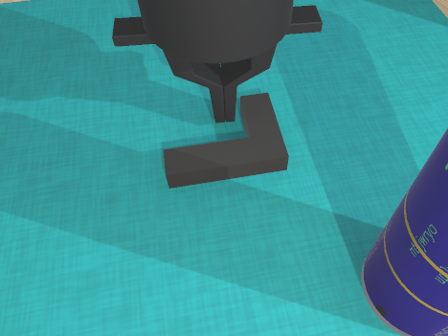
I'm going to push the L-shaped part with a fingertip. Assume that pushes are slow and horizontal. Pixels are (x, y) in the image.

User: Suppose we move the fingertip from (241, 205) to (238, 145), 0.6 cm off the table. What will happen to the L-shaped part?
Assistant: It slides along with almost no turn.
